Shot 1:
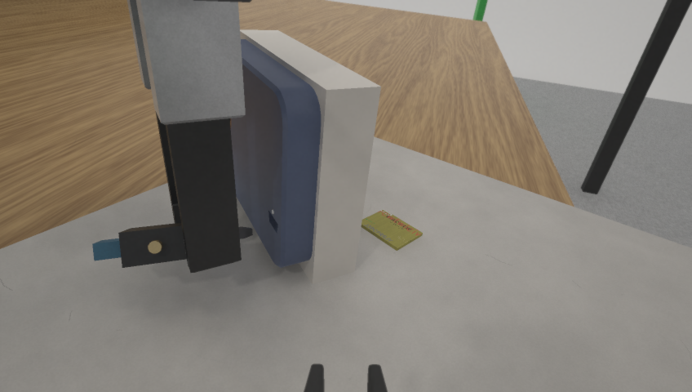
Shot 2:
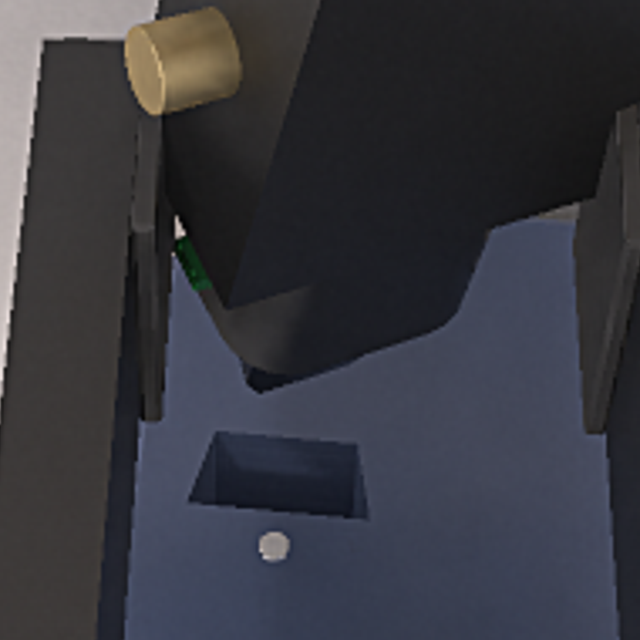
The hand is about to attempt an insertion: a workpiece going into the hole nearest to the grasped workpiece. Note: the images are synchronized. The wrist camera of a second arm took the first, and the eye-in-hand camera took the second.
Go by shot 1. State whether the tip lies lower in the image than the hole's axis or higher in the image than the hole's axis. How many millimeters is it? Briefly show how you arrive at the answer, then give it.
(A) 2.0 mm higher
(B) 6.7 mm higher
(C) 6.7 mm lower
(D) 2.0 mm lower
Tip at [251, 231], hole at [273, 222]
Gap along the axis ≈ 9.9 mm
Pushed straight in, it lands at [272, 226]
Its miss has a component of 4.4 px toward the bottom of the picture
Scale that way ≈ 2.17 px/mm
Offset = 4.4 / 2.17 = 2.0 mm
=> D
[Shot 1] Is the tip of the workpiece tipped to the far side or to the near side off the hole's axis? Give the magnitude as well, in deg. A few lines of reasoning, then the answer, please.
If it were straight, the workpiece would be seen about 77° from end-on
It's seen about 85° from end-on
Its rear end leans 85 - 77 = 8° to the far side, so its tip points to the near side
=> near side, 8 deg
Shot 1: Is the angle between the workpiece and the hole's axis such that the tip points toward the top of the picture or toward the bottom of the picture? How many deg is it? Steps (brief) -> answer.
Tip at [251, 231]
50 mm back along its center line: [128, 246]
If it were straight, that would be at [128, 258]
The difference has a component of 12.0 px toward the top of the picture
At about 2.48 px/mm, that's 12.0 / 2.48 = 4.8 mm
Its rear end leans asin(4.8 / 50) = 6° that way, so its tip points toward the bottom of the picture
=> down, 6 deg
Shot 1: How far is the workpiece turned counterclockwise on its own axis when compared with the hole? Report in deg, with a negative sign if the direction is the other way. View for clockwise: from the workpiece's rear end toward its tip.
+31
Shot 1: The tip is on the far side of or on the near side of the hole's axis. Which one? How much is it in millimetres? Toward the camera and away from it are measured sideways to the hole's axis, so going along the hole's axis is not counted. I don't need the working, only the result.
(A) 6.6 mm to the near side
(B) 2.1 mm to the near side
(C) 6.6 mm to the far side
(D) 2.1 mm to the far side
D
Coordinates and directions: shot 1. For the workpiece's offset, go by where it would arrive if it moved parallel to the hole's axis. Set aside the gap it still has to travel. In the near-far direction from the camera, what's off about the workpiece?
It's too far from the camera.
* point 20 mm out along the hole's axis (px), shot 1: [229, 231]
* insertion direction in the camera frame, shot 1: [0.87, -0.18, 0.45]
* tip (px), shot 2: [295, 362]
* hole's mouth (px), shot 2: [282, 474]
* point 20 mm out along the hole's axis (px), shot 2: [287, 313]
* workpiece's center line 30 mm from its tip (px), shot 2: [392, 89]
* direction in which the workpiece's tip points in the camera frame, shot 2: [-0.20, 0.61, 0.77]
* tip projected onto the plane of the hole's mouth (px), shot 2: [292, 439]
